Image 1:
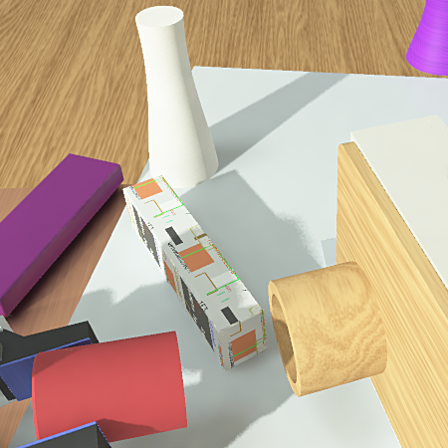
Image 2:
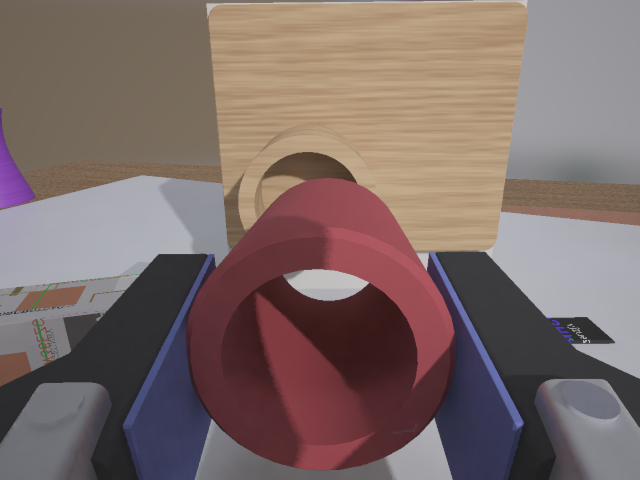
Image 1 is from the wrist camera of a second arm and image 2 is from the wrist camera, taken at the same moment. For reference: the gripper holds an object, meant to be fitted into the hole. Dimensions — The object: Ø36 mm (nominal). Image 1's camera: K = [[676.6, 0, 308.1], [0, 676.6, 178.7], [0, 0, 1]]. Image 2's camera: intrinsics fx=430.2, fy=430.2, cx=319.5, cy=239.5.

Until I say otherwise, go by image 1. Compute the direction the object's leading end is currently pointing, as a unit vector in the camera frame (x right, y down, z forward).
[0.96, -0.11, 0.25]

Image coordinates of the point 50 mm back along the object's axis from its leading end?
(42, 402)

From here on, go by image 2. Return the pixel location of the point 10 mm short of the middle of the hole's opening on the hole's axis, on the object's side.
(307, 214)

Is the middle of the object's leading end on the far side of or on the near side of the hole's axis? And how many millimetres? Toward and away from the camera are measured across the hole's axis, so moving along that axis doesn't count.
near side, 0.6 mm

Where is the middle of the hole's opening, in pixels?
(308, 206)

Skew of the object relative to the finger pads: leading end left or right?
right

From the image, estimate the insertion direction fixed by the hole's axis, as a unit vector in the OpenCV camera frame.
[0.00, -0.34, 0.94]

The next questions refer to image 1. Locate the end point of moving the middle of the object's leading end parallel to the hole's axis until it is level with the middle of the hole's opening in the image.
(287, 349)

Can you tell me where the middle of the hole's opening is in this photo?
(283, 338)

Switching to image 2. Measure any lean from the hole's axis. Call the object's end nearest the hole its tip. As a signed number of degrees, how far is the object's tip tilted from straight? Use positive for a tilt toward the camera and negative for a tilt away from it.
-5°

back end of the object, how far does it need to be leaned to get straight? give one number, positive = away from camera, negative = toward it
+5°

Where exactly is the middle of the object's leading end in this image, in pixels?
(328, 251)

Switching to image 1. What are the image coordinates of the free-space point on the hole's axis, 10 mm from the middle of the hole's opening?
(259, 344)

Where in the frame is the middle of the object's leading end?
(180, 378)

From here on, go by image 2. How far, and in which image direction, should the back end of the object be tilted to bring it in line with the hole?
3° to the right

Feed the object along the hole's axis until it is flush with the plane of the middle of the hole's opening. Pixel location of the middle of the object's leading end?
(325, 205)
